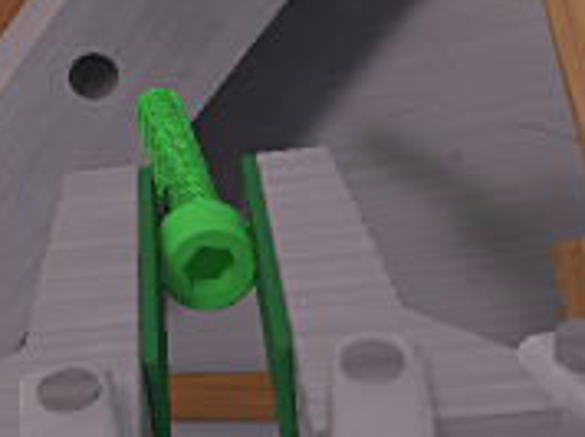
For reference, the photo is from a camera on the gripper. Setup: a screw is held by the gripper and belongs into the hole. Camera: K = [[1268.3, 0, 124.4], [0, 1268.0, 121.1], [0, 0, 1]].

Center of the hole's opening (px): (93, 76)
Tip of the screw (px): (158, 109)
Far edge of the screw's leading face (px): (160, 130)
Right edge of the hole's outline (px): (118, 74)
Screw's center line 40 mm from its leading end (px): (206, 254)
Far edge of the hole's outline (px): (96, 99)
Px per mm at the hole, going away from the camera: 7.0
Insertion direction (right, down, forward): [-0.04, -0.39, 0.92]
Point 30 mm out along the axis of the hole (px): (97, 174)
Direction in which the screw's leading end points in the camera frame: [-0.09, -0.35, 0.93]
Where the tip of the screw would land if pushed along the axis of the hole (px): (153, 75)
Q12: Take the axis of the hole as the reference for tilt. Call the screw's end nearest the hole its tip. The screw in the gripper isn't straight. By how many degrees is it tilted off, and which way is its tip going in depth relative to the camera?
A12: 2°, tip away from the camera
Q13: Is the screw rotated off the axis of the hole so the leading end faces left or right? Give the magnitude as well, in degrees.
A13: Left, 3°
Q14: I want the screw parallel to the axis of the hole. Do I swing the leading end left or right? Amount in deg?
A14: Right, 3°
